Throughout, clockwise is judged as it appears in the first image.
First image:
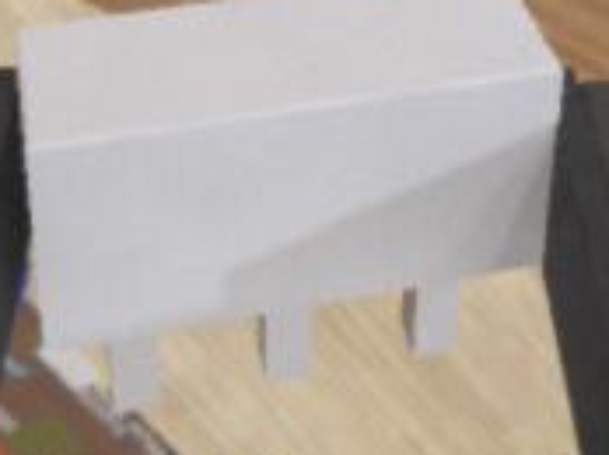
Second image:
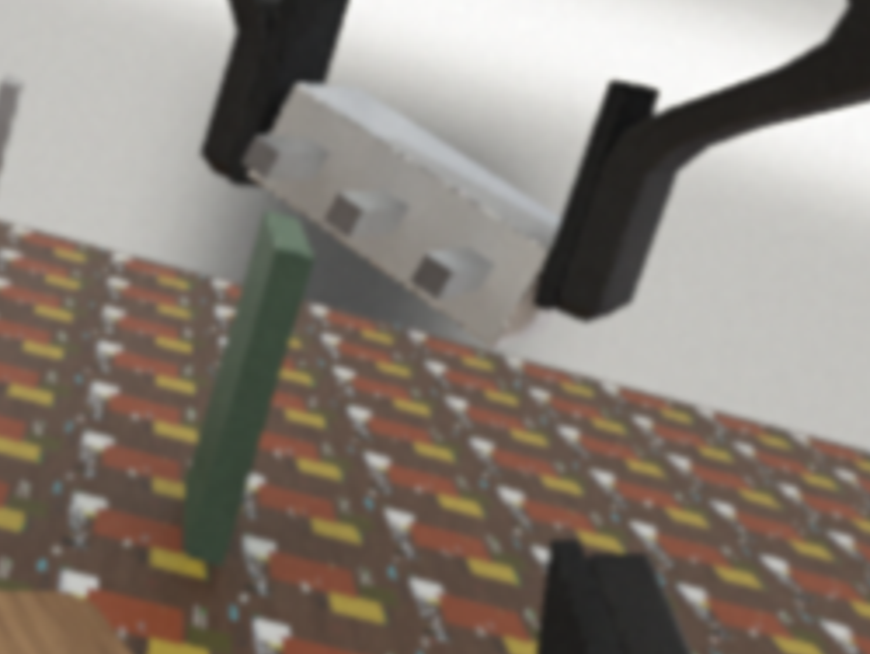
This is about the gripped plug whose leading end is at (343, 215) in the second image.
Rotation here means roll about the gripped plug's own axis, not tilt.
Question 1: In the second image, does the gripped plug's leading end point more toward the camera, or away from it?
toward
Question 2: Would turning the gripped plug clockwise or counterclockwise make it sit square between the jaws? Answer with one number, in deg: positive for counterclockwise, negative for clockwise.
-13
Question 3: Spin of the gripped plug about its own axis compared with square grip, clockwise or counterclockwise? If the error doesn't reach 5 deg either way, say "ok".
counterclockwise
